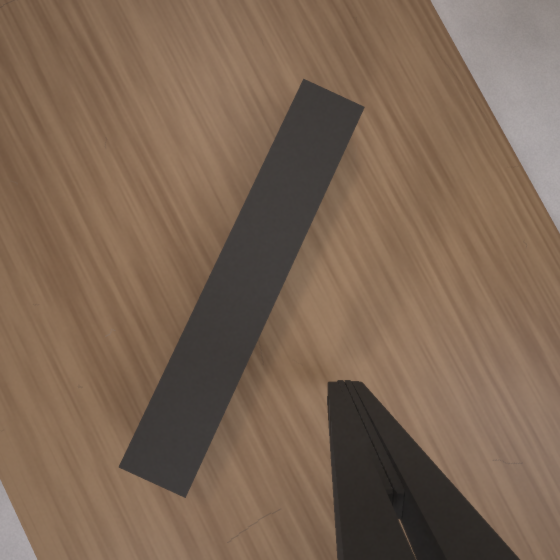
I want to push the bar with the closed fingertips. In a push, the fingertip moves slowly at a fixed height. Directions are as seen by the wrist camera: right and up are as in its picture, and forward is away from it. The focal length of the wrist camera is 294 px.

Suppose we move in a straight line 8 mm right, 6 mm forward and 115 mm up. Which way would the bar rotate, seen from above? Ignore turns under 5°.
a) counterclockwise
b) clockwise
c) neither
c
